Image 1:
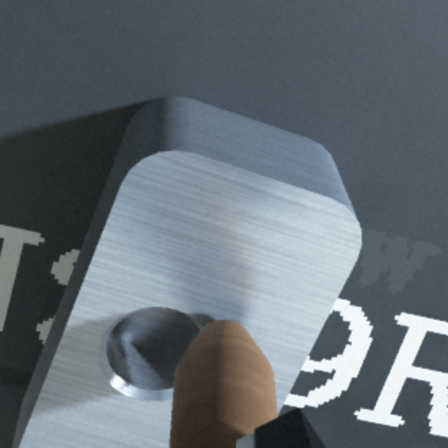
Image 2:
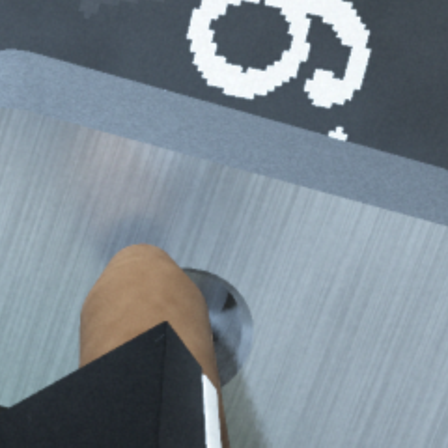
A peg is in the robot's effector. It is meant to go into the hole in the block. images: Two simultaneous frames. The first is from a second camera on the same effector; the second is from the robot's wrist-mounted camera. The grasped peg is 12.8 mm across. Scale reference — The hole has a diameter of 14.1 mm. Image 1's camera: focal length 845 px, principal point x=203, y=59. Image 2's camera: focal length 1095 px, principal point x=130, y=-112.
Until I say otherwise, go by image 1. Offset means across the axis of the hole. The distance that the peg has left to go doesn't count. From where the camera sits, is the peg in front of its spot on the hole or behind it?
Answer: in front

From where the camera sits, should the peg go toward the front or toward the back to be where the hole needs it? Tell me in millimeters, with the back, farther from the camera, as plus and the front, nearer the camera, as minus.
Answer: +3.9 mm

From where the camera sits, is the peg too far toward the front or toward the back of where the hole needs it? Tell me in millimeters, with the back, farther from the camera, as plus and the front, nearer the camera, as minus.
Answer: -3.9 mm

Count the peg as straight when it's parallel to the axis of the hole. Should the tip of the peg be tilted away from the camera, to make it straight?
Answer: No

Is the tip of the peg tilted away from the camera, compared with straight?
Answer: Yes

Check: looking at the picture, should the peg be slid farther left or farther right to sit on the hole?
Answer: Farther left

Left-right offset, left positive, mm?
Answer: -9.4 mm

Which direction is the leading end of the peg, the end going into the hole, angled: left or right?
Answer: right
